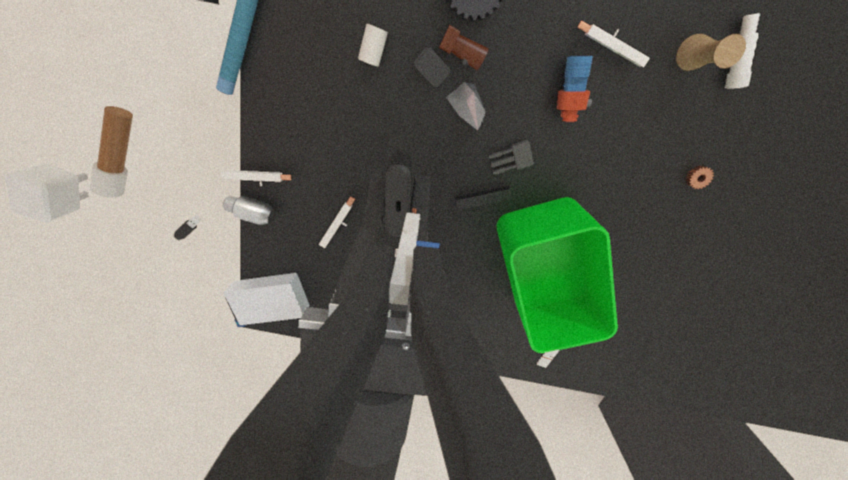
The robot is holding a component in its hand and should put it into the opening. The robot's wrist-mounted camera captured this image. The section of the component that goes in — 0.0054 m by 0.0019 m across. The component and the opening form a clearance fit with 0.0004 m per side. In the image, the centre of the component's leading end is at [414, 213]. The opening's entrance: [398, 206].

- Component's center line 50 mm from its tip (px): [404, 263]
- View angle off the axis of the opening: 22°
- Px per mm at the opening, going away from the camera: 1.8
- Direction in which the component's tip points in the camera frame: [0.04, -0.43, 0.90]
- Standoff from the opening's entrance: 3.8 mm
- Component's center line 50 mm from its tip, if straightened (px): [412, 265]
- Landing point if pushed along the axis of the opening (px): [414, 210]

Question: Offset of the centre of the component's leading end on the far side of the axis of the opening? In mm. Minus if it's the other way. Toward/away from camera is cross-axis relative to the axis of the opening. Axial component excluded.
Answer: 1.2

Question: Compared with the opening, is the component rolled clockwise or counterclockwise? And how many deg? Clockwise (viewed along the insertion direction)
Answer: Clockwise, 3°

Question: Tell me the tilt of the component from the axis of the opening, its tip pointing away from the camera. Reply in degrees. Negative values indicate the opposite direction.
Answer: 1

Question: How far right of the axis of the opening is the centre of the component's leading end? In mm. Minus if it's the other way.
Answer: 8.1

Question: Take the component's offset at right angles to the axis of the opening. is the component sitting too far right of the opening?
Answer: yes

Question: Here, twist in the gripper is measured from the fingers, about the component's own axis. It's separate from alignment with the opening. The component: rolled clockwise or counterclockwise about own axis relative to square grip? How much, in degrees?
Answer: Clockwise, 3°

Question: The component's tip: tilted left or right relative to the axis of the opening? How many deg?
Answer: Right, 4°

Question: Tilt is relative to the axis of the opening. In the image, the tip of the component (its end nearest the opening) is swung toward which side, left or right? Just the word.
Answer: right
